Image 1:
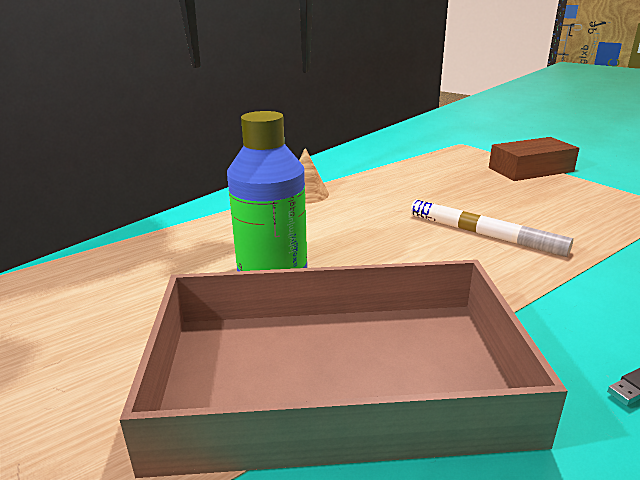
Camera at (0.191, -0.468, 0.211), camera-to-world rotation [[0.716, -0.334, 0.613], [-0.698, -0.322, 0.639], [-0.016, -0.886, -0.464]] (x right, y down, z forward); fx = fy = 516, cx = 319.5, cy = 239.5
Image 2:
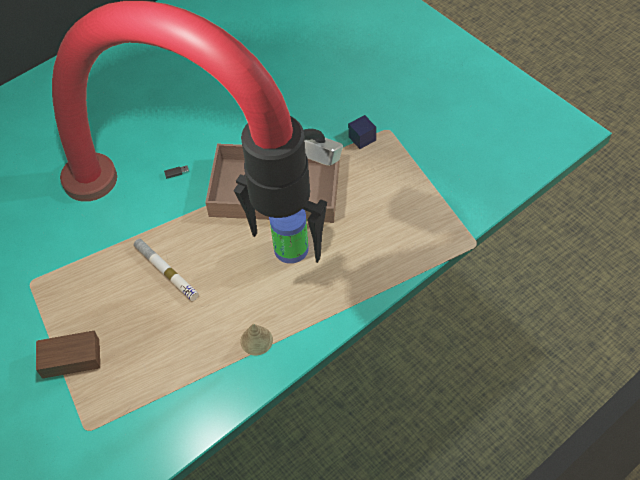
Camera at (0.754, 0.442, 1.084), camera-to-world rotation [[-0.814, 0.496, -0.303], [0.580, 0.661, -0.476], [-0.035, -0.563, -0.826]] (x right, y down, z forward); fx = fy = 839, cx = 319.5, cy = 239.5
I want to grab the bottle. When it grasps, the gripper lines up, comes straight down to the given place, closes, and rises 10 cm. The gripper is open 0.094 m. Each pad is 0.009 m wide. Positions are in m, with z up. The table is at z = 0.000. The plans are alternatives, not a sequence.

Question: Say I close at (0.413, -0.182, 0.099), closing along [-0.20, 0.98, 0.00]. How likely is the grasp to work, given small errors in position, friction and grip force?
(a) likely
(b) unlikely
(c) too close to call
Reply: b

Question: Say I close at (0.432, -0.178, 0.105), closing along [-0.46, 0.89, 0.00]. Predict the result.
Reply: The fingers miss it, and close on air.

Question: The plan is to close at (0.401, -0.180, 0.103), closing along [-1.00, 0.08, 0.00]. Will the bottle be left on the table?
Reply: Yes
